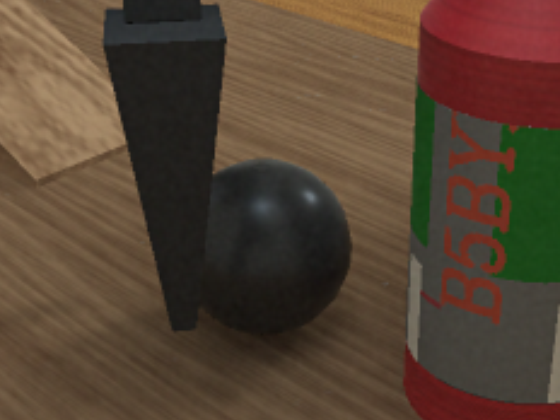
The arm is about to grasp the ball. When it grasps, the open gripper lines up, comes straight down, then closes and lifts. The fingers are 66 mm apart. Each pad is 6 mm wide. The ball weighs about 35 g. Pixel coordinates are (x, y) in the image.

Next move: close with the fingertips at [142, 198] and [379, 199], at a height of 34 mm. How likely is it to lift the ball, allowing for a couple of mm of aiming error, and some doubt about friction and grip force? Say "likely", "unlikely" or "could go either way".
could go either way
